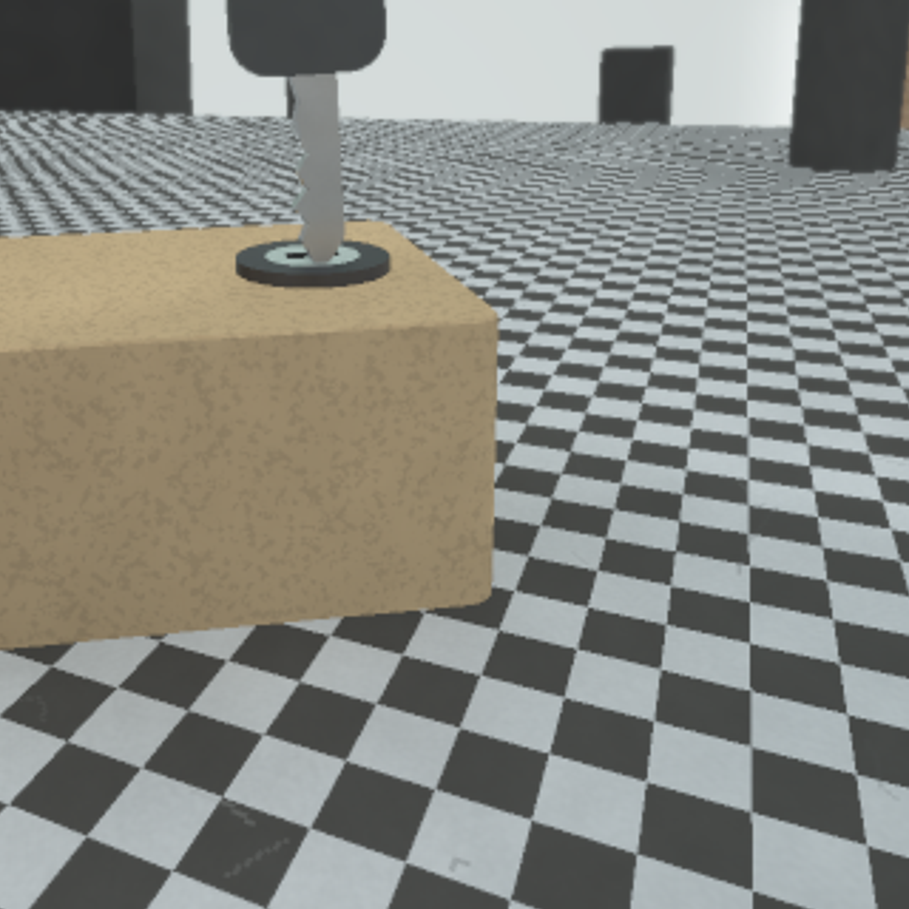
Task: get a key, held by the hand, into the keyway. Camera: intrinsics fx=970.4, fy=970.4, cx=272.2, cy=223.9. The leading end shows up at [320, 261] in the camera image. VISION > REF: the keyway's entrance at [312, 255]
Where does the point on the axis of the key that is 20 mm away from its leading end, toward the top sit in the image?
[311, 99]
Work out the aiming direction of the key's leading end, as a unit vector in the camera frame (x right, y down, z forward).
[0.06, 0.98, 0.17]
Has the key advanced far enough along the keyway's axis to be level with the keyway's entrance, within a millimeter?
Yes
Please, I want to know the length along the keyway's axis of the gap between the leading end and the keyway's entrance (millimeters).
0.2
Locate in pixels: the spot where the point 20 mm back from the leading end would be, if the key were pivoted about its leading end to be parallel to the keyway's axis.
[318, 99]
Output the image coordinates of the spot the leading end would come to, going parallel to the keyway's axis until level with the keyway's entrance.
[320, 262]
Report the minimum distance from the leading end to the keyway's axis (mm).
4.3
